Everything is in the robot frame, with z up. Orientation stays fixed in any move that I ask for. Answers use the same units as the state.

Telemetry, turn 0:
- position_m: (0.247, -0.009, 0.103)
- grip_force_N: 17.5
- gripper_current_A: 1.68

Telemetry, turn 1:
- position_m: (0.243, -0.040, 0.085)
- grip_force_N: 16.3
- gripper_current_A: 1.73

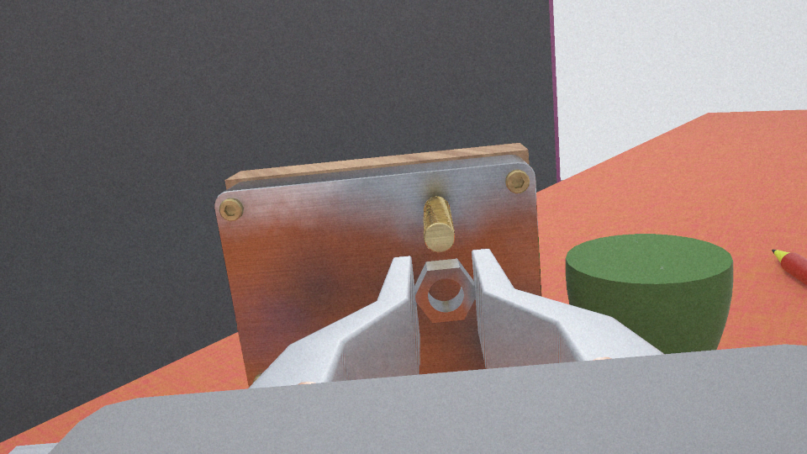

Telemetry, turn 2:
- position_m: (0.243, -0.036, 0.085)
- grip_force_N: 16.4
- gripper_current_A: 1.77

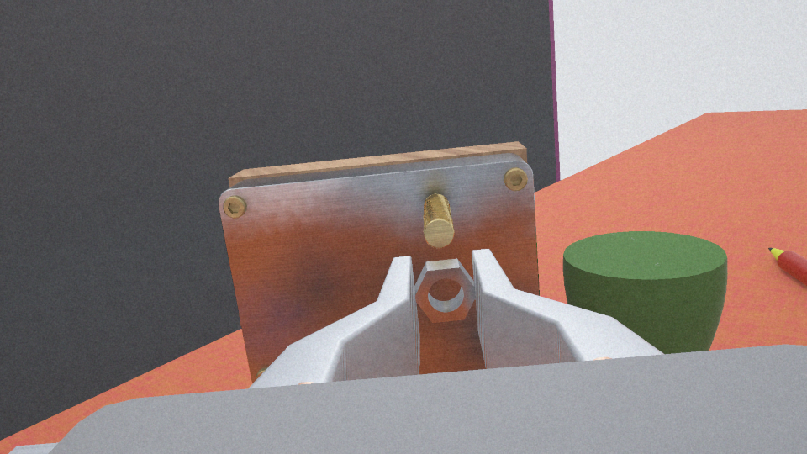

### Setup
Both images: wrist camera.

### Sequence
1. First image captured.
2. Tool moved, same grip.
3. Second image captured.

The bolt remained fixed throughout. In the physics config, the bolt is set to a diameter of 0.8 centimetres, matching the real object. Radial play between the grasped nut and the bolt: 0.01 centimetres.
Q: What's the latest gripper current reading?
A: 1.77 A
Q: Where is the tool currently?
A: (0.243, -0.036, 0.085)
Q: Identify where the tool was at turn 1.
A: (0.243, -0.040, 0.085)
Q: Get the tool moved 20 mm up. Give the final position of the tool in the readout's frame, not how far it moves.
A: (0.243, -0.036, 0.105)
